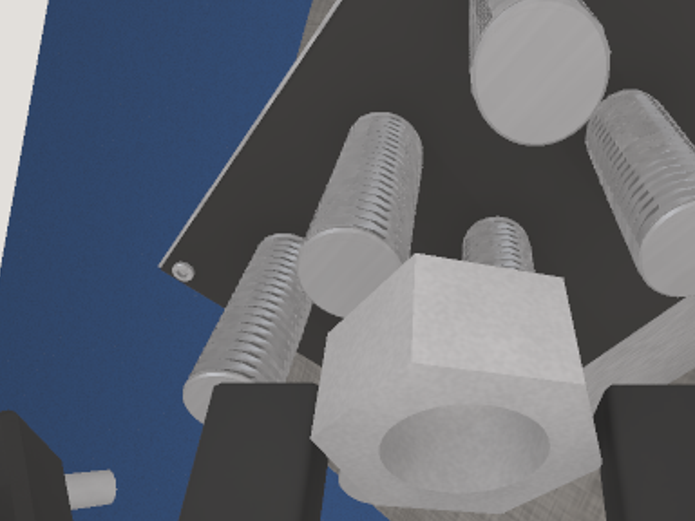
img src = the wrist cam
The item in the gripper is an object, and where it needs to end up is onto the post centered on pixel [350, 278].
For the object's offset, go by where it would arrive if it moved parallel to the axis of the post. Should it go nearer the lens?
No

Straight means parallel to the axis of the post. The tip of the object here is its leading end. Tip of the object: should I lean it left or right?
Right.

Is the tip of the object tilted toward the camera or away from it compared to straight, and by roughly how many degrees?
Toward the camera, 8°

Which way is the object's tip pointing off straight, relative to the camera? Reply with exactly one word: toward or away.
toward

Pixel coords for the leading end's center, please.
[461, 349]

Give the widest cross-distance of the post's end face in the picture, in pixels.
105 px

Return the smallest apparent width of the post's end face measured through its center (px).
84 px

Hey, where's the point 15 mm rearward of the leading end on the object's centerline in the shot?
[464, 439]

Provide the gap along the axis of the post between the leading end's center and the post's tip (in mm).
24 mm

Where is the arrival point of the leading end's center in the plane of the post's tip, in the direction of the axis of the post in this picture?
[462, 260]
